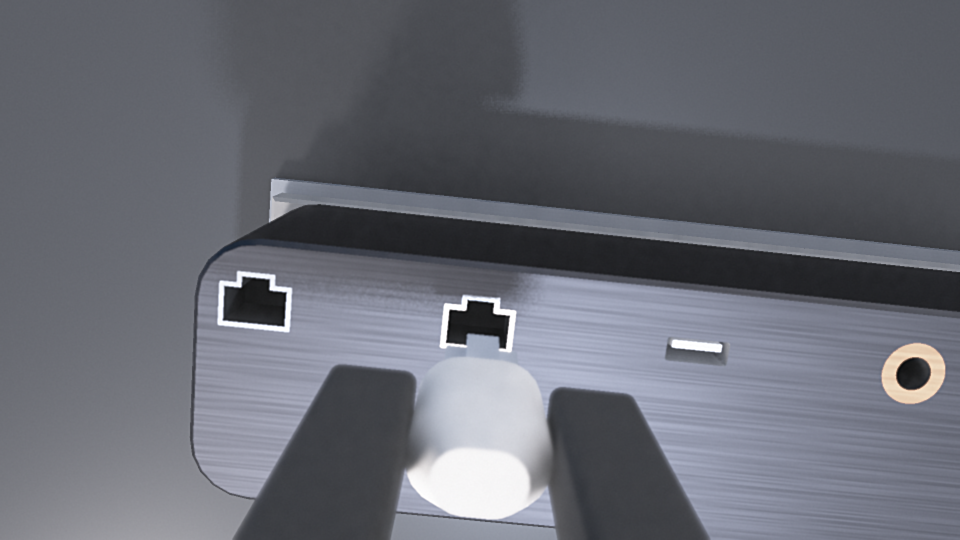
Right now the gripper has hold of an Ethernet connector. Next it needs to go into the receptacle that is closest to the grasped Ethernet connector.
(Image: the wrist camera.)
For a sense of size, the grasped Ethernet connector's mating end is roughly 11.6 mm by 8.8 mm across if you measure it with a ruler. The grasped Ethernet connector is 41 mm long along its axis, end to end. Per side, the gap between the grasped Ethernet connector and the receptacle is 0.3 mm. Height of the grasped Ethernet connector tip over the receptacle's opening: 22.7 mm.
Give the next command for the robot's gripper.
It's lined up and straight, so push it straight in.

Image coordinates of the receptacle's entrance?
(477, 329)

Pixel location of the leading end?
(479, 367)

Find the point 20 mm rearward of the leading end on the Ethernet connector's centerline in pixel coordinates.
(479, 413)

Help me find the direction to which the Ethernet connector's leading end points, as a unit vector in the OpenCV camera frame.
[0.00, -0.20, 0.98]

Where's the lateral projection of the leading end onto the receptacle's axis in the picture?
(478, 367)

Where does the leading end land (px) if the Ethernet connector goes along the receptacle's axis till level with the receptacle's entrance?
(478, 329)

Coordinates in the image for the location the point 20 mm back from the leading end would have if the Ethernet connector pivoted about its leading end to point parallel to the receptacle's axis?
(480, 413)

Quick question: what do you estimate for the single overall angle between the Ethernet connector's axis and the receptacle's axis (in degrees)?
0
